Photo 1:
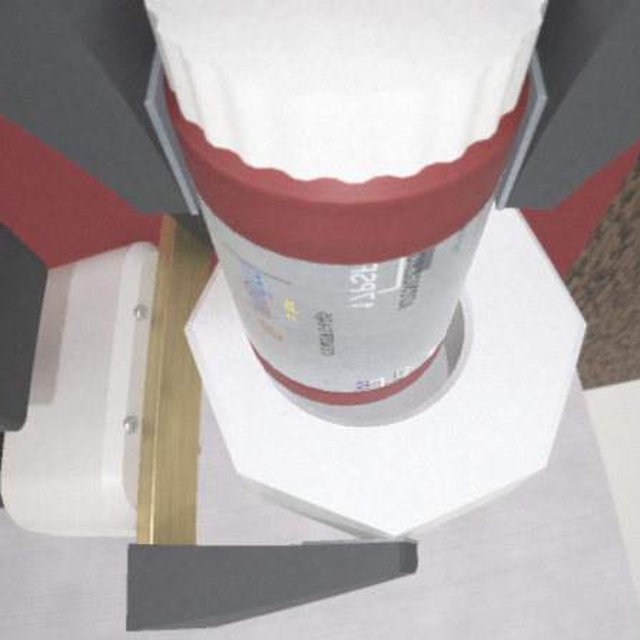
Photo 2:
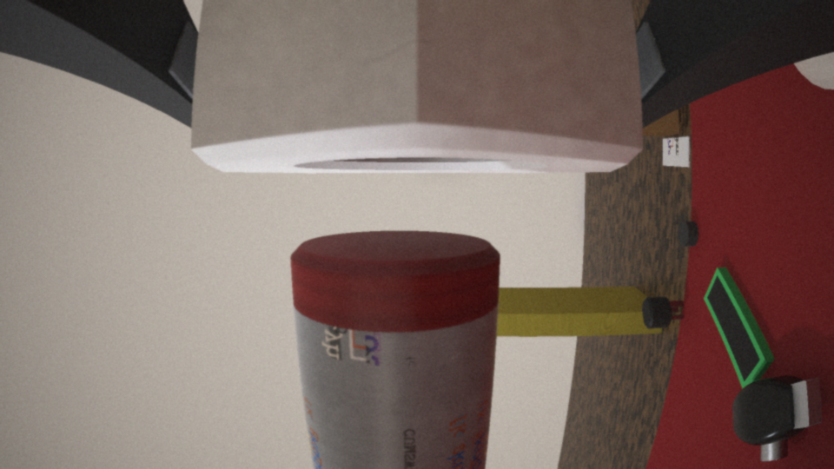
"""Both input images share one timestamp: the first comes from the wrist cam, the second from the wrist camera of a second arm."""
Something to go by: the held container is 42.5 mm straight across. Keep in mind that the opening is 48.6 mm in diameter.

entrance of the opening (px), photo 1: (363, 318)
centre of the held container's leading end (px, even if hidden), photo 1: (346, 311)
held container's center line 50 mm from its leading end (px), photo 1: (346, 169)
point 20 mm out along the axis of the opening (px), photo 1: (364, 280)
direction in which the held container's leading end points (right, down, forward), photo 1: [-0.01, 0.31, 0.95]
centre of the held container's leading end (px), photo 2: (395, 242)
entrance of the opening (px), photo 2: (420, 165)
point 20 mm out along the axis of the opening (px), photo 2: (420, 259)
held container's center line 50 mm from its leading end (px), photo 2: (398, 445)
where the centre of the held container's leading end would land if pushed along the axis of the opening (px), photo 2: (394, 164)
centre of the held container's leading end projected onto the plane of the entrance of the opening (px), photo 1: (346, 339)
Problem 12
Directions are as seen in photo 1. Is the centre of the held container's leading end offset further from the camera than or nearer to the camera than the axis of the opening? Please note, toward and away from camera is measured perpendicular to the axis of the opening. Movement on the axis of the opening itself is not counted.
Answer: nearer
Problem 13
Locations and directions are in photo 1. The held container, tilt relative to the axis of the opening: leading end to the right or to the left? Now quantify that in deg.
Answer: left, 1°
